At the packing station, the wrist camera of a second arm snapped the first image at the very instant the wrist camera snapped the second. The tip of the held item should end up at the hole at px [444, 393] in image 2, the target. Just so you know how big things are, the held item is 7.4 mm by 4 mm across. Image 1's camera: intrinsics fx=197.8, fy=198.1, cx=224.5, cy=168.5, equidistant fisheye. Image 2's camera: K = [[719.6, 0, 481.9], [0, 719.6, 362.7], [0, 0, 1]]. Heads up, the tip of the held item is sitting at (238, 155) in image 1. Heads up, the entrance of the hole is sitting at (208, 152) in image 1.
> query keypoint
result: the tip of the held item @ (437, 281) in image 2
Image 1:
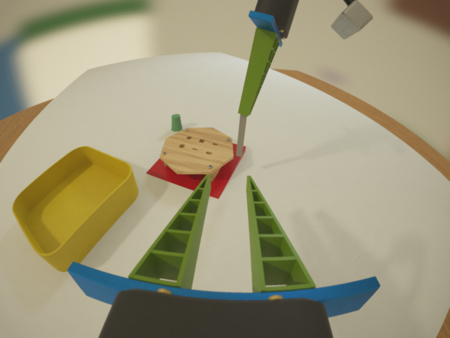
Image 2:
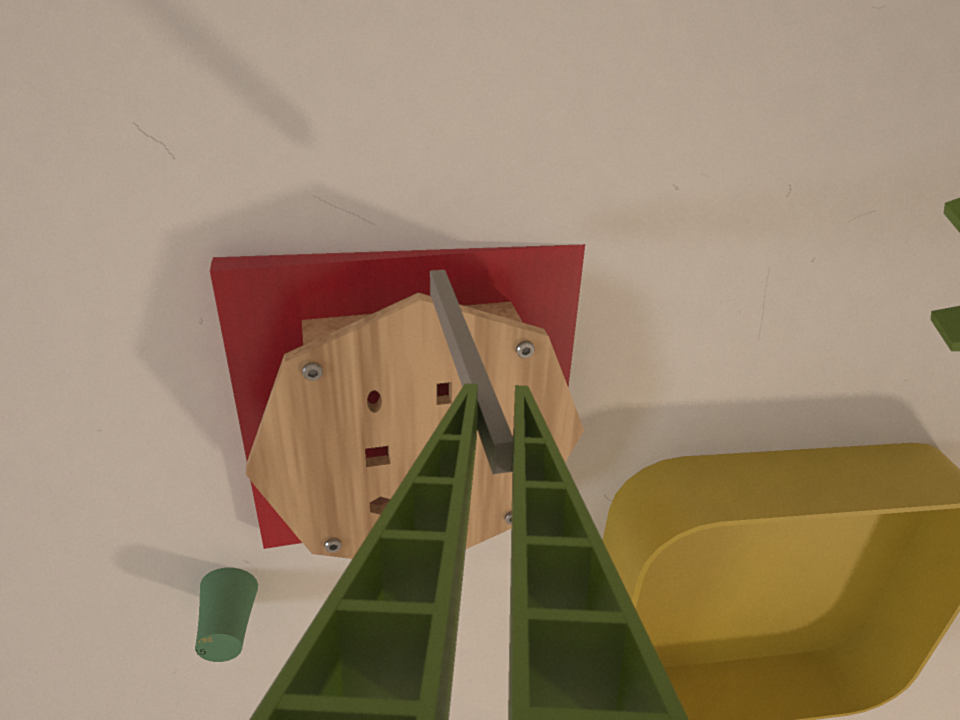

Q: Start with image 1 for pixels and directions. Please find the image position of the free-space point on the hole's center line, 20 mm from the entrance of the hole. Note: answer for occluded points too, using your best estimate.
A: (208, 141)
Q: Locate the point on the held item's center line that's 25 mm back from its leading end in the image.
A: (240, 140)
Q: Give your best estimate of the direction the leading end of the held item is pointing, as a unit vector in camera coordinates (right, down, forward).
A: [-0.05, 0.73, 0.68]
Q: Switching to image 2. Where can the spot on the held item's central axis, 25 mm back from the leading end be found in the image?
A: (453, 325)
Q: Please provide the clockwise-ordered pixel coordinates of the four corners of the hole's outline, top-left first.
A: (436, 383), (452, 381), (451, 403), (436, 405)
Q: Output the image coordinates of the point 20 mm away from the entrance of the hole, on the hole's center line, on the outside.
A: (457, 432)
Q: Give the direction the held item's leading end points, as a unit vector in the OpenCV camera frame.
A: [-0.21, -0.52, 0.82]
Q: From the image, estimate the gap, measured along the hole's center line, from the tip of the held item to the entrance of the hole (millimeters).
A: 6.4
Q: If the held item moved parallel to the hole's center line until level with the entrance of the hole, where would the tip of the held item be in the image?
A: (433, 271)
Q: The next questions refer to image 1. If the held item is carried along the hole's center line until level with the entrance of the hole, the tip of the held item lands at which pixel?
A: (238, 159)
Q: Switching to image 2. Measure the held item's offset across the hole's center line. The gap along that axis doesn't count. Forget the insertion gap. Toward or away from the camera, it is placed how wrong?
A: Too much toward the camera
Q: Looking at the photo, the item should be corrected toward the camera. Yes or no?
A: No
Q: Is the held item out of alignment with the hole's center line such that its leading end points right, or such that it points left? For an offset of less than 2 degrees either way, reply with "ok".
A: ok
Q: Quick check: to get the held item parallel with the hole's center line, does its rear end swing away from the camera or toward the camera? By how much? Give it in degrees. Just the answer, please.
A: 1 degree away
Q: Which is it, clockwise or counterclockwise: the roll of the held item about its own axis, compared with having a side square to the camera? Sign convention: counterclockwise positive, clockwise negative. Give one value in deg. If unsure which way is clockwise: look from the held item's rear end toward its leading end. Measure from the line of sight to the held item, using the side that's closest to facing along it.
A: -18
